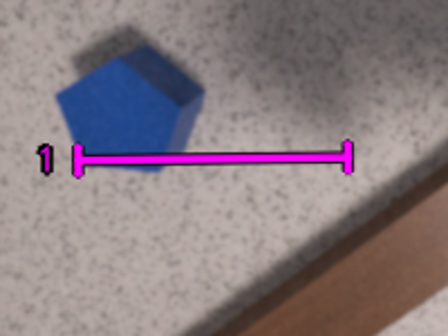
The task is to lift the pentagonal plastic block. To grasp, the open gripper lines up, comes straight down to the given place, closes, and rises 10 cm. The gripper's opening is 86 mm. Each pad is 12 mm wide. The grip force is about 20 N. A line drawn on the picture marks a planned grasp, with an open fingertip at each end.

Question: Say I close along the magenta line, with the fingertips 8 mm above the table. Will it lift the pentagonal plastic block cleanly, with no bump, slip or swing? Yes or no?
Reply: No
